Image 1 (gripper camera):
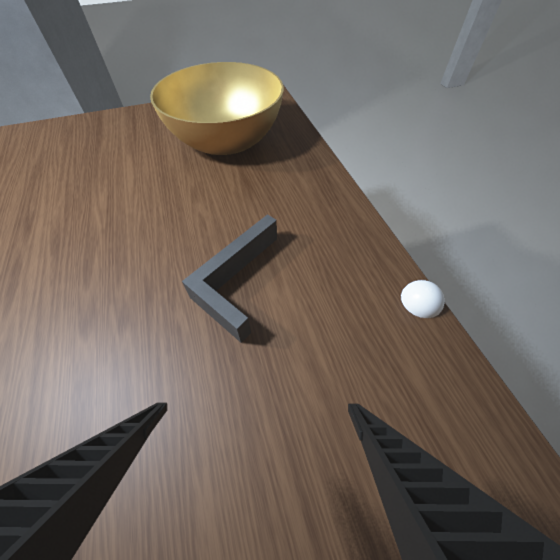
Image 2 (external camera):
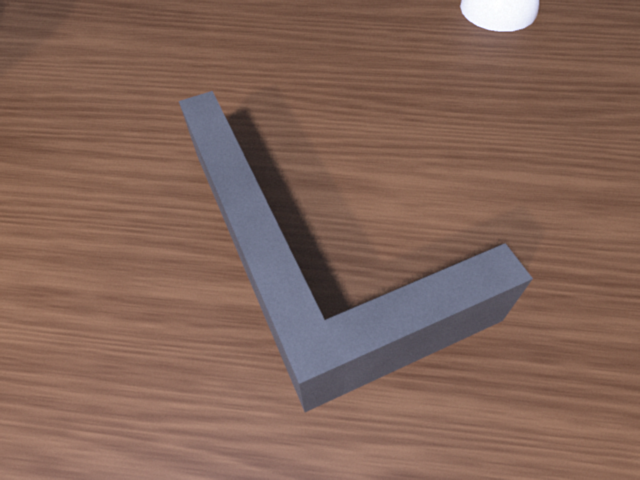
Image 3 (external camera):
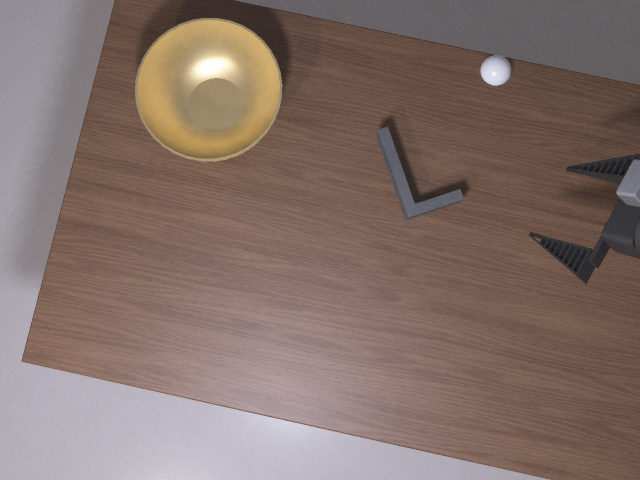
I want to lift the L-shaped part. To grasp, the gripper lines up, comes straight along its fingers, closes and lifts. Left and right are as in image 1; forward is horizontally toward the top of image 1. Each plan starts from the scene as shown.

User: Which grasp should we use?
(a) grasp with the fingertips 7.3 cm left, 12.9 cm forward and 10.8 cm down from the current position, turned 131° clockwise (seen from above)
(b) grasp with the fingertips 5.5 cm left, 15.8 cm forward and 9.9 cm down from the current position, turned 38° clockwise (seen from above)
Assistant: (b)

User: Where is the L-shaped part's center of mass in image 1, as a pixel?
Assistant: (230, 274)

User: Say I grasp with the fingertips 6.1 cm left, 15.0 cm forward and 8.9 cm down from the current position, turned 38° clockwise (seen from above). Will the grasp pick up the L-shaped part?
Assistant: Yes.

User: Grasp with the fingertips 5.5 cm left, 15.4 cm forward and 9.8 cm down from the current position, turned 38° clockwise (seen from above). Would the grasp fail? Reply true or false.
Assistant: false

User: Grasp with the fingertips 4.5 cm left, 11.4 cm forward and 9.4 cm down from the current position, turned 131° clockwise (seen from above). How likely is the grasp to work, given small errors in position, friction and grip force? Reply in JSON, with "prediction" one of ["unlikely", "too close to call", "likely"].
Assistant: {"prediction": "likely"}

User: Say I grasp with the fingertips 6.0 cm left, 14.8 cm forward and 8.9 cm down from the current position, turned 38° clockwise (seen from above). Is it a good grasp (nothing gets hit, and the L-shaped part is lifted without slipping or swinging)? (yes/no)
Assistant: yes

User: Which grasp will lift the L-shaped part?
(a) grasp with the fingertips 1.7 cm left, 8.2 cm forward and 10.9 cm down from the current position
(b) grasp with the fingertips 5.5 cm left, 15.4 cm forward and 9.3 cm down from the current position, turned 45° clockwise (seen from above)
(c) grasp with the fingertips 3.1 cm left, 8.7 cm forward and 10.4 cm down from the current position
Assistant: (b)
